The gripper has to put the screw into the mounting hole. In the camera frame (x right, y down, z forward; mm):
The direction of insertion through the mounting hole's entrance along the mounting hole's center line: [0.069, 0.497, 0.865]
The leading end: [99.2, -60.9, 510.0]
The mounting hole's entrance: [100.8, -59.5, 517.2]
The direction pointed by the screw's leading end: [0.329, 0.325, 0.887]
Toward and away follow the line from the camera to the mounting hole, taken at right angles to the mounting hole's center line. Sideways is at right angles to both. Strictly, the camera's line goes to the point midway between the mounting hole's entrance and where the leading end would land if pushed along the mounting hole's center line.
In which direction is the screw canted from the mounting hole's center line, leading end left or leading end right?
Right
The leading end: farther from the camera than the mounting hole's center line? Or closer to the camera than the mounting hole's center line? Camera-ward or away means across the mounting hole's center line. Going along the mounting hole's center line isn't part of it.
Closer
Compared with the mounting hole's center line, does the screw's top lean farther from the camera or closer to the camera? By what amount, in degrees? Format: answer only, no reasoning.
Closer, 13°
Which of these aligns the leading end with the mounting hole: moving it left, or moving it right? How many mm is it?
Right, 0.6 mm
